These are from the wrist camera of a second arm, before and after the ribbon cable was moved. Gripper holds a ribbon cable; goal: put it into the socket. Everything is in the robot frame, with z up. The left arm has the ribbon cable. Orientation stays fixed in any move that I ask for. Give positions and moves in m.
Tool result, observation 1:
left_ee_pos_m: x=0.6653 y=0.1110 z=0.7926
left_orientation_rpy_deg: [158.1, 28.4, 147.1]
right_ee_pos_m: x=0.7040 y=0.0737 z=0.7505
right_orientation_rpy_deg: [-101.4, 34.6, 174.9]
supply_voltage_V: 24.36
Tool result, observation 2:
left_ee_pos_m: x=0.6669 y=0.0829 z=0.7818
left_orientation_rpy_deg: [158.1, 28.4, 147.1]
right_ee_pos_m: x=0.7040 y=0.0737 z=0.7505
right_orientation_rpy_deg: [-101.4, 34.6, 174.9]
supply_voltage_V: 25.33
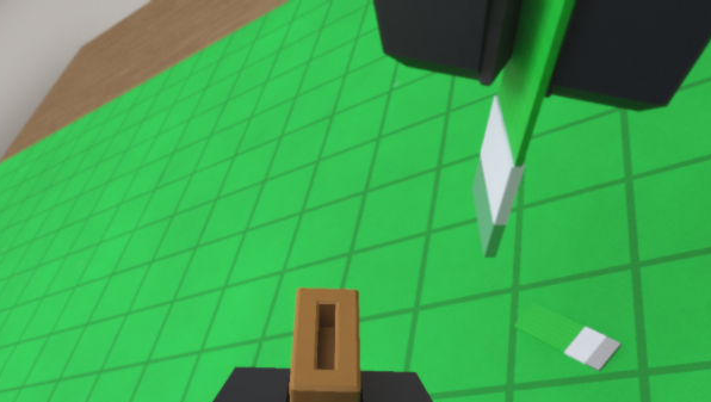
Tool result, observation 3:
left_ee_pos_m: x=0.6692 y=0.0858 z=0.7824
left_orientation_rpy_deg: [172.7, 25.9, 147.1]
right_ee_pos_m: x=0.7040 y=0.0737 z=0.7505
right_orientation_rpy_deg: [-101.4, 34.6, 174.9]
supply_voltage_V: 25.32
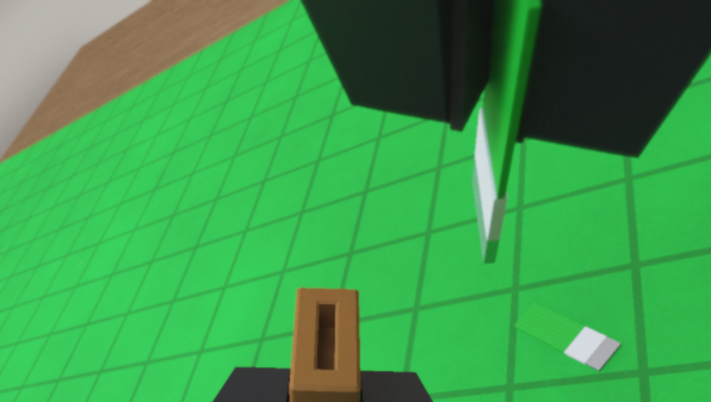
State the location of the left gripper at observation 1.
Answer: x=0.6653 y=0.1110 z=0.7926
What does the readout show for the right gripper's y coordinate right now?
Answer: 0.0737
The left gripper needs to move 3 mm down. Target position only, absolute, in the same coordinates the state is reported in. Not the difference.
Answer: x=0.6692 y=0.0858 z=0.7794
